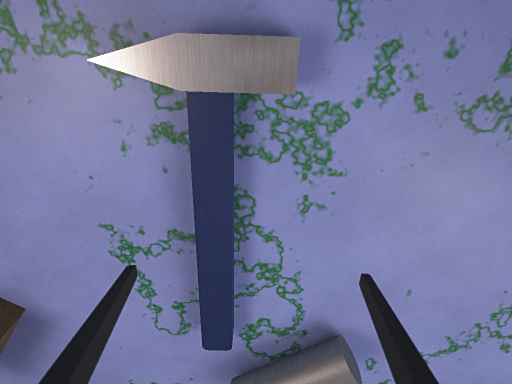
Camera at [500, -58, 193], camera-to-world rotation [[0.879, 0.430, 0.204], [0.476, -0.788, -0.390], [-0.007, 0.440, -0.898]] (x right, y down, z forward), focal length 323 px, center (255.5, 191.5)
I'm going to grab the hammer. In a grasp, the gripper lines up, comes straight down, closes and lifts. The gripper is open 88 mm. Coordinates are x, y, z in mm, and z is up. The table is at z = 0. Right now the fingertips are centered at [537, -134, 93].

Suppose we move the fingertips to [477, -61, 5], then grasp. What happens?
The fingers miss it, and close on air.
